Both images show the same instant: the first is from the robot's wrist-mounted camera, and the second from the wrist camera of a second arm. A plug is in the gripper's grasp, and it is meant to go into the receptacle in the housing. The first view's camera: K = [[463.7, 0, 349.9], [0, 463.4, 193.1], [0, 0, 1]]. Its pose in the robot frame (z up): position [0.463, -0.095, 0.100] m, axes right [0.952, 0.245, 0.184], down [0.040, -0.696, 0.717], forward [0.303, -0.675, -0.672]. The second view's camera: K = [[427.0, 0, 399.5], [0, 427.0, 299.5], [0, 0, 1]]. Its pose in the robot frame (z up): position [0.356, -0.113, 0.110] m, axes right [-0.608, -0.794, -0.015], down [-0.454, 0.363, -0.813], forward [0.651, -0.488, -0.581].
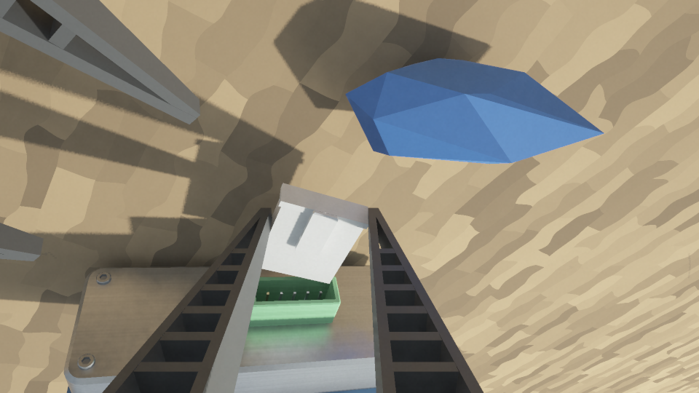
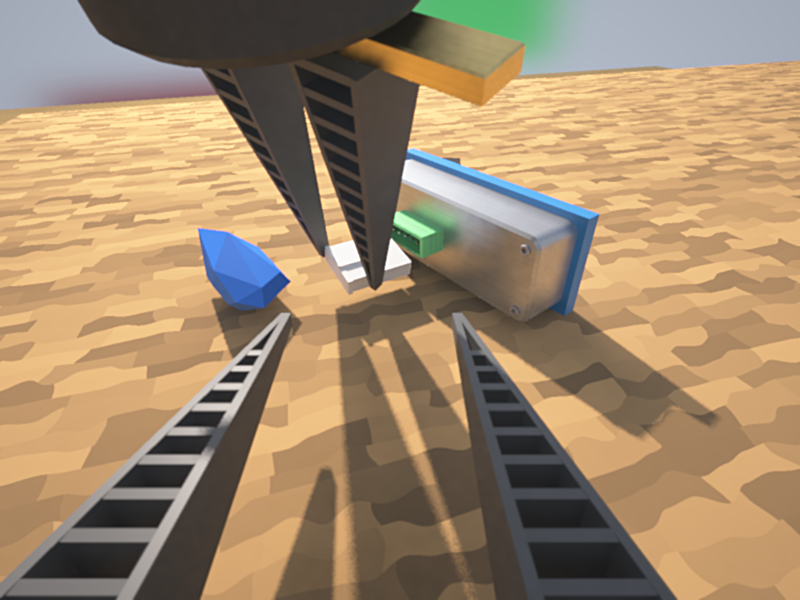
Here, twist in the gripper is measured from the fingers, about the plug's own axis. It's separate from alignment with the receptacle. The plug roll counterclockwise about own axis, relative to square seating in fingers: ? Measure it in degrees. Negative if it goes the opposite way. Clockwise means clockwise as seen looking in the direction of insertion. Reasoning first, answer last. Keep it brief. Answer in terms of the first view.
Across its leading end, its midline runs from (256, 259) to (329, 275)
Square in the fingers, that would run from (256, 258) to (329, 276)
So it's rolled about 2° counterclockwise
Final answer: 2
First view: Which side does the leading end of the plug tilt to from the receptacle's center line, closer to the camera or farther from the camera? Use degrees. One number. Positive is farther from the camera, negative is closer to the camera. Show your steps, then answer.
If it were straight, the plug would be seen about 37° from end-on
It's seen about 41° from end-on
Its rear end leans 41 - 37 = 4° farther from the camera, so its leading end points closer to the camera
Final answer: -4
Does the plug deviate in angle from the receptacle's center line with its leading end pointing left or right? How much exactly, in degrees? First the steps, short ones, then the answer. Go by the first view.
Leading end at (293, 267)
20 mm back along its center line: (314, 226)
If it were straight, that would be at (304, 226)
The difference has a component of 9.5 px right
At about 3.48 px/mm, that's 9.5 / 3.48 = 2.7 mm
Its rear end leans asin(2.7 / 20) = 8° that way, so its leading end points left
Final answer: left, 8°
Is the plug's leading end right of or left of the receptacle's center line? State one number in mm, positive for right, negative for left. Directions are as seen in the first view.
-2.6
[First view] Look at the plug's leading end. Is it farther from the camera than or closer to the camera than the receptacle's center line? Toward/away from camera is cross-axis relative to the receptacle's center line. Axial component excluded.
farther
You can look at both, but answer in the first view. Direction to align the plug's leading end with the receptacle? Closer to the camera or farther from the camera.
closer
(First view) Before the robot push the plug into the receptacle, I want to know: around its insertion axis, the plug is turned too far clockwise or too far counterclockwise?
Too far clockwise
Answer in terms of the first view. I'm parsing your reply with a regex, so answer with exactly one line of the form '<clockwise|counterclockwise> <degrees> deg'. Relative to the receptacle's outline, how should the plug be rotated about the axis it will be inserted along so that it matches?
counterclockwise 10 deg
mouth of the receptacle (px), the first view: (295, 290)
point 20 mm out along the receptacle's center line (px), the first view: (307, 250)
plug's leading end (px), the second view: (397, 252)
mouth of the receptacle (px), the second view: (402, 237)
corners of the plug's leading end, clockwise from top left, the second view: (385, 231), (411, 261), (410, 273), (385, 243)
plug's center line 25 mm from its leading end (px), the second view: (346, 267)
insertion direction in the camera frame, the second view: [0.79, -0.36, 0.49]
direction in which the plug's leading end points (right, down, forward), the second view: [0.87, -0.30, 0.38]
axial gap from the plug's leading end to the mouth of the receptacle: 3.0 mm
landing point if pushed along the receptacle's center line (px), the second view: (403, 250)
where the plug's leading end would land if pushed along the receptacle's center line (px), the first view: (291, 273)
